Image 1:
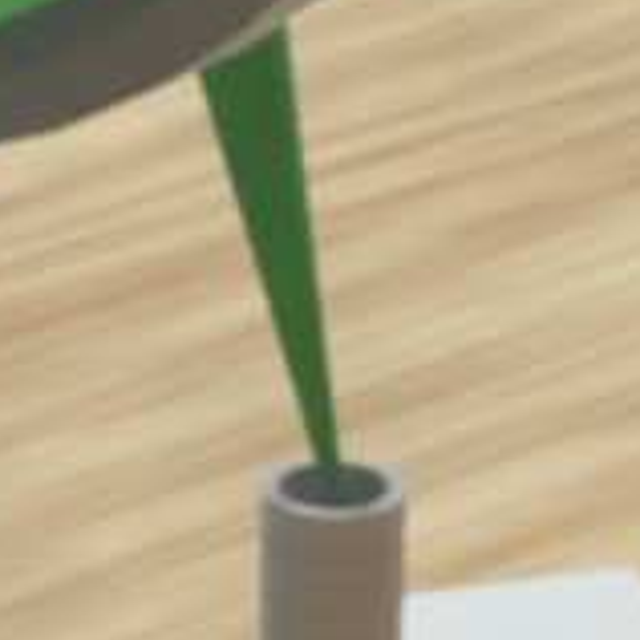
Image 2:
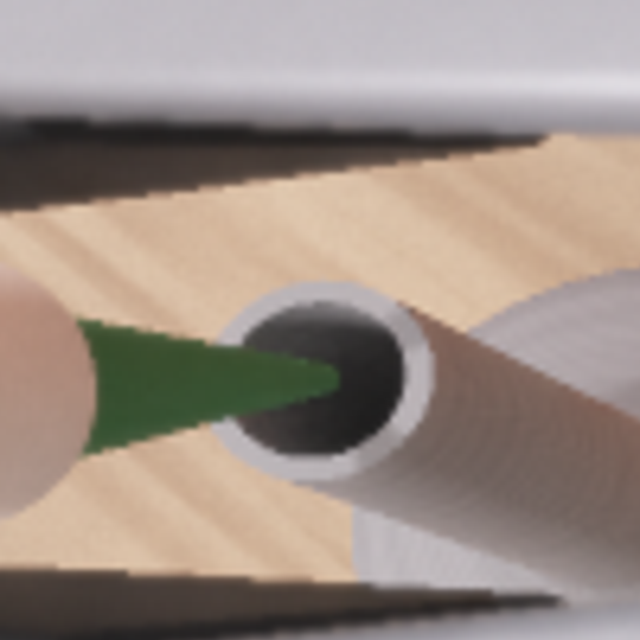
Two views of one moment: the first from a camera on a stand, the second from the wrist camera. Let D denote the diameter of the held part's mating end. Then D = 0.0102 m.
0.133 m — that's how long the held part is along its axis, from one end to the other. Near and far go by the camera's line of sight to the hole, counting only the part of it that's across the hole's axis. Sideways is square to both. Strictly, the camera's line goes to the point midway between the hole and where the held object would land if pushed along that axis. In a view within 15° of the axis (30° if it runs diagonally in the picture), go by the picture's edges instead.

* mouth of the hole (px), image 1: (333, 485)
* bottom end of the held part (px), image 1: (333, 485)
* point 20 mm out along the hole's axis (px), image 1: (337, 289)
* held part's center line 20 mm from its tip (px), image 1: (293, 294)
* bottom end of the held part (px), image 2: (323, 378)
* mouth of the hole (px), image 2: (313, 380)
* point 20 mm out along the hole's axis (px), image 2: (177, 322)
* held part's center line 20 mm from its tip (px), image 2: (204, 382)
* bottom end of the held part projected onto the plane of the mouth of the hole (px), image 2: (325, 379)
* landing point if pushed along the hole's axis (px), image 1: (333, 488)

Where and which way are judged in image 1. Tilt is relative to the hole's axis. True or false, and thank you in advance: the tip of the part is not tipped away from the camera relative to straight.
False

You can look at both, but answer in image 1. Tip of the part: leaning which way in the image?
Right
